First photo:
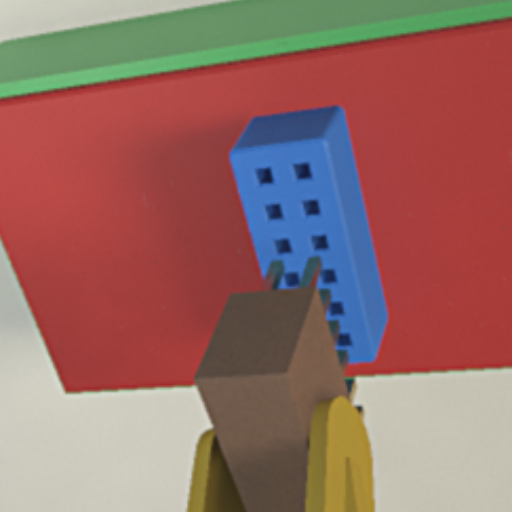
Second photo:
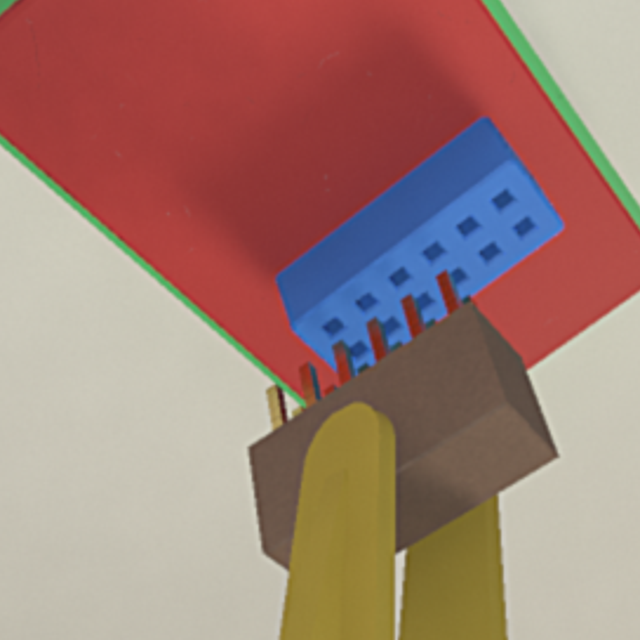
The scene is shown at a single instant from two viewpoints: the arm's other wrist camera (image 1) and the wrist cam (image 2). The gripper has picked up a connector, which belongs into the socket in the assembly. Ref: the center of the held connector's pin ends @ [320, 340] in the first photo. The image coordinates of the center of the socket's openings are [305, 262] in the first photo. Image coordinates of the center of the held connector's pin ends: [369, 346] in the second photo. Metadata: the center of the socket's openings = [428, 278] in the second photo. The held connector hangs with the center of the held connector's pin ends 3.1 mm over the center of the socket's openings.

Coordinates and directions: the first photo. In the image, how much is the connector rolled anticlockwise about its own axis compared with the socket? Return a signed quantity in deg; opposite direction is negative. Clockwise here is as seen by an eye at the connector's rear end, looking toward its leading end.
0

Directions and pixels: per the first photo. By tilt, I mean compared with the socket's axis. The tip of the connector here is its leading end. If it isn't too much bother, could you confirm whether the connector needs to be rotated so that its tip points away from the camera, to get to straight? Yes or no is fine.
Yes

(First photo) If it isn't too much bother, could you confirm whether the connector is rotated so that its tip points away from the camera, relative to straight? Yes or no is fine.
No

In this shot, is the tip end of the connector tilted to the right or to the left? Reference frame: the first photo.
It's tilted to the left.

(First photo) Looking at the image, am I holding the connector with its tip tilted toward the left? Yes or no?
Yes

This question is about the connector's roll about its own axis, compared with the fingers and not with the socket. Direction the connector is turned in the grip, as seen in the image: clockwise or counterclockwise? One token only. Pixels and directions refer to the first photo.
clockwise

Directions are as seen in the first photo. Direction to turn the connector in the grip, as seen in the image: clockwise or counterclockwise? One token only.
counterclockwise

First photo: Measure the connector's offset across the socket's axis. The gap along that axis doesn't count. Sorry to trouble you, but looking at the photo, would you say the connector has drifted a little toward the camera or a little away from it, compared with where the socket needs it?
away

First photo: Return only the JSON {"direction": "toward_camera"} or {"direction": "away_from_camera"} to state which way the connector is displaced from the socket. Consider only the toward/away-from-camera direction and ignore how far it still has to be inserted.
{"direction": "away_from_camera"}
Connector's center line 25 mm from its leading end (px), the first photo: [278, 470]
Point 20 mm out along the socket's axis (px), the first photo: [267, 346]
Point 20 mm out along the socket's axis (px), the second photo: [478, 382]
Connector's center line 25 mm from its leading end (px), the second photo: [407, 497]
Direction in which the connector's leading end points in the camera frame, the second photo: [-0.18, -0.70, 0.69]
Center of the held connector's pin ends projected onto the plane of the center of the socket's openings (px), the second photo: [363, 331]
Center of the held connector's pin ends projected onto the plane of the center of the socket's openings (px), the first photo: [325, 328]

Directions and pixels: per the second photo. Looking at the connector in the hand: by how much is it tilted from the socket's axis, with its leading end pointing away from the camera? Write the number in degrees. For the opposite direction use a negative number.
-1

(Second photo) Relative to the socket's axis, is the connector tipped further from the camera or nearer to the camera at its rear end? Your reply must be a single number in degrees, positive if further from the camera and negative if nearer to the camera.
1
